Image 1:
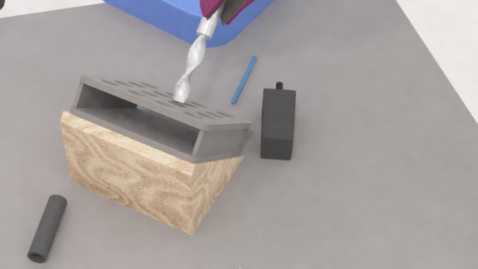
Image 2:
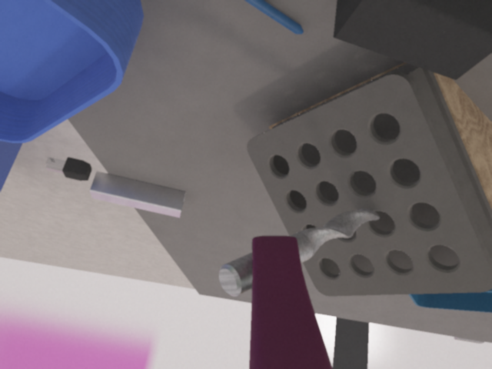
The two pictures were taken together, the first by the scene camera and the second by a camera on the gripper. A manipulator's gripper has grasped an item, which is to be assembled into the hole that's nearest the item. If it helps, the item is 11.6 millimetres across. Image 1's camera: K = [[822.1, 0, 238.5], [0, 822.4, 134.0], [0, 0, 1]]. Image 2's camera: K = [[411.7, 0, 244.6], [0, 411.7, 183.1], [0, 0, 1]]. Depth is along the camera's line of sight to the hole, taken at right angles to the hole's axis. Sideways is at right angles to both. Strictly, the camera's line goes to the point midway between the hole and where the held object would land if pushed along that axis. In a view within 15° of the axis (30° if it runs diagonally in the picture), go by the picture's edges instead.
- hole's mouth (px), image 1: (177, 104)
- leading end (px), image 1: (177, 101)
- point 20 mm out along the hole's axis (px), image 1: (186, 77)
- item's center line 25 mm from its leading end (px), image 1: (190, 69)
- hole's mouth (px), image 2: (380, 223)
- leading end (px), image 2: (368, 214)
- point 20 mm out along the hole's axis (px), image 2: (362, 244)
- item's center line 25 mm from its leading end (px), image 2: (339, 228)
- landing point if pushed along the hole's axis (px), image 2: (369, 213)
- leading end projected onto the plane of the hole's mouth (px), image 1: (177, 103)

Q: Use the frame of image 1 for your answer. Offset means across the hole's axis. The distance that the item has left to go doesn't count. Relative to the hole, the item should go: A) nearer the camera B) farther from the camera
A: A

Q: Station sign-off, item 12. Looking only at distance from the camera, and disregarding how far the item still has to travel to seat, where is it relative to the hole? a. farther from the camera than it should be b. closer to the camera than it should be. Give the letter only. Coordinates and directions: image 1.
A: a

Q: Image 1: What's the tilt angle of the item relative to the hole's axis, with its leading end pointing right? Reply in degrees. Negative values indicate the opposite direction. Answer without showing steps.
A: -3

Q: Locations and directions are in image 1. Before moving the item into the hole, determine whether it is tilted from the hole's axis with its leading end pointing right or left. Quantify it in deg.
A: 3 degrees left

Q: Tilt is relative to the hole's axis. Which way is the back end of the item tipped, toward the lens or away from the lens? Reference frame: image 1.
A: Away from the lens

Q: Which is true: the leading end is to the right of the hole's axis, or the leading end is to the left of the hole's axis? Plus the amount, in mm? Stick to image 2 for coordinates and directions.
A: 7 mm left

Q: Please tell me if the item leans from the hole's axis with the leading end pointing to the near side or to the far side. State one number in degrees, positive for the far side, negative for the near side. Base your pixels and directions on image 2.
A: 5
